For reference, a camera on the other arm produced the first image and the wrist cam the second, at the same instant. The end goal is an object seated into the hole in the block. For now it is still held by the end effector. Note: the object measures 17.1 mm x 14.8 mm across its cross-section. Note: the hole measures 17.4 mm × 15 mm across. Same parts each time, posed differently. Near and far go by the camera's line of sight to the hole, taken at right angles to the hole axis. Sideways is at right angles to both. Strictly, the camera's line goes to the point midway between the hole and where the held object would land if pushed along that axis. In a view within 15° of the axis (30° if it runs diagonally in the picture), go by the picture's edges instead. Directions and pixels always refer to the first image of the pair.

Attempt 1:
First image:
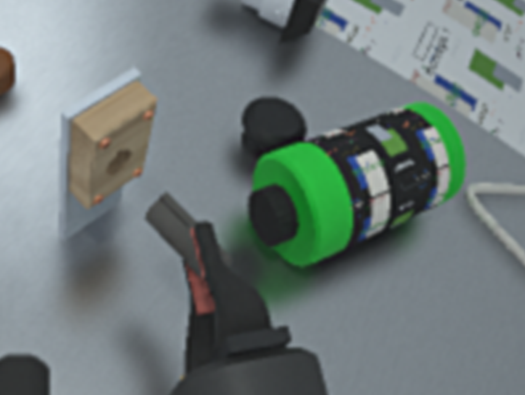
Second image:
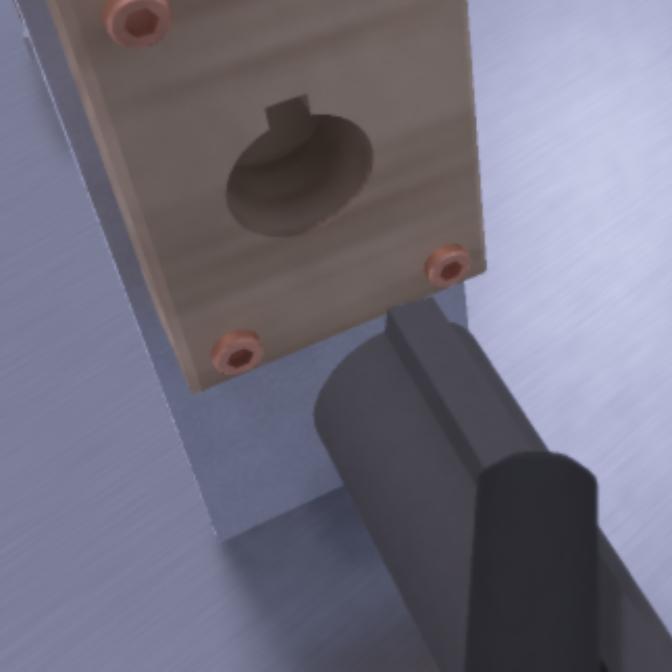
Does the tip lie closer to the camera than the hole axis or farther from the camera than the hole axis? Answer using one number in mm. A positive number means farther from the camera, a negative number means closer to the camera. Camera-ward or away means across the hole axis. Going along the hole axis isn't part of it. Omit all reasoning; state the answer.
-2.0
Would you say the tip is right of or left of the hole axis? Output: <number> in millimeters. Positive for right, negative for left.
-1.7

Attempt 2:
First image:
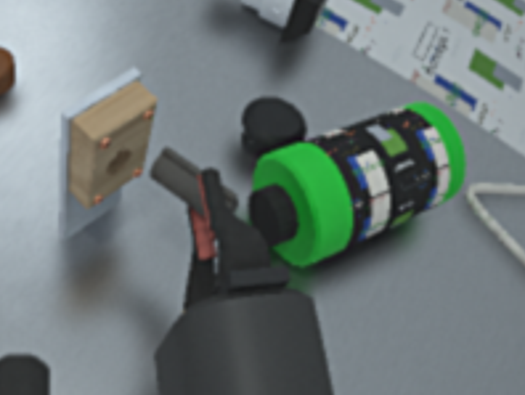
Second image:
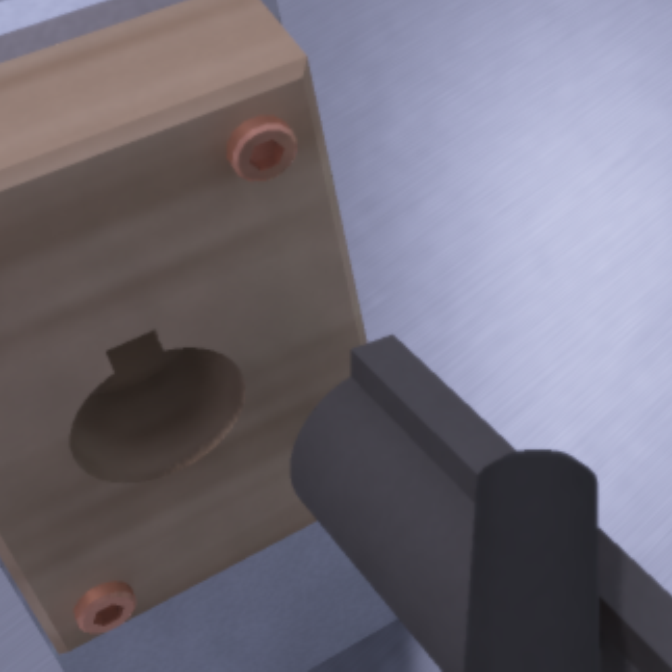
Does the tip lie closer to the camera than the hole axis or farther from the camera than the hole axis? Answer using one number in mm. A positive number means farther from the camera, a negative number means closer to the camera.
6.0
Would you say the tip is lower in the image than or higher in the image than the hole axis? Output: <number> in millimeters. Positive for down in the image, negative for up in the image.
-12.4

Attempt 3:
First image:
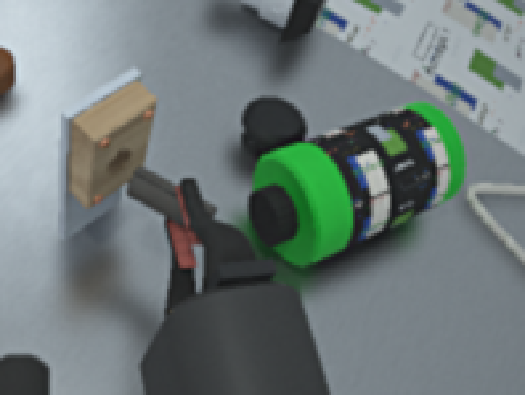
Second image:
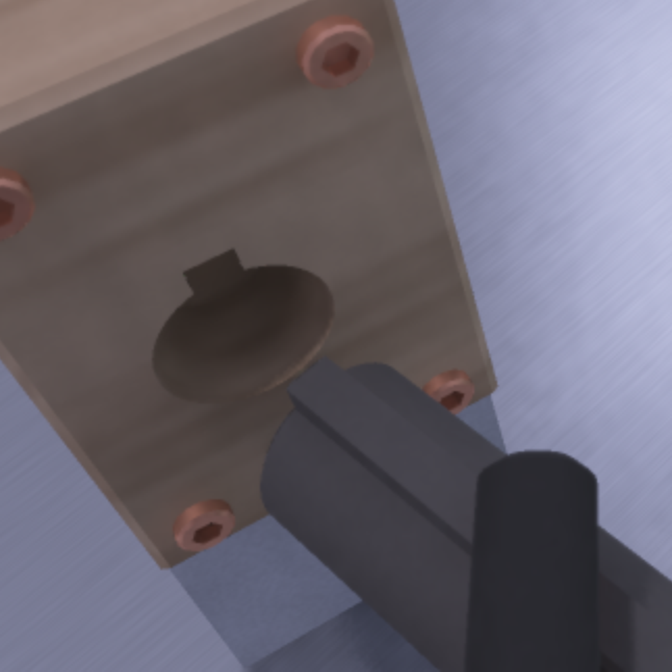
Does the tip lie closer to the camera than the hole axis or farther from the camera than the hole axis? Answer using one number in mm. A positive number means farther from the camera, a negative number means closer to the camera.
6.5

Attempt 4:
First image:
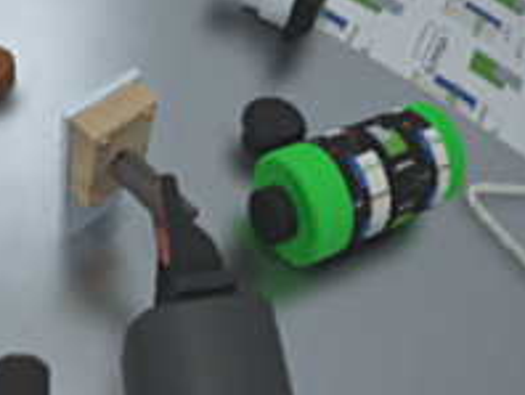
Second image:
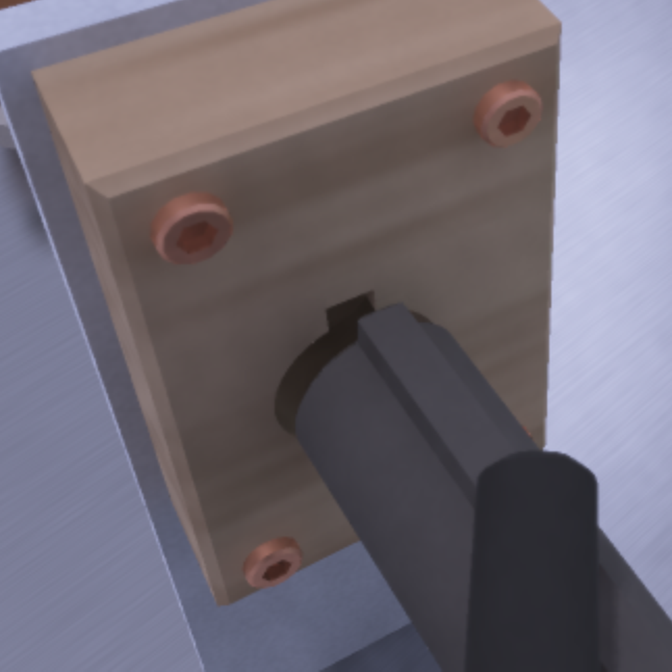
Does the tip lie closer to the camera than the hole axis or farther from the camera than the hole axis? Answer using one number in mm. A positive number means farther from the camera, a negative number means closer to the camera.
-1.9
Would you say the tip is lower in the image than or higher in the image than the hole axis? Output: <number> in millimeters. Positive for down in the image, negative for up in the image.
-1.1
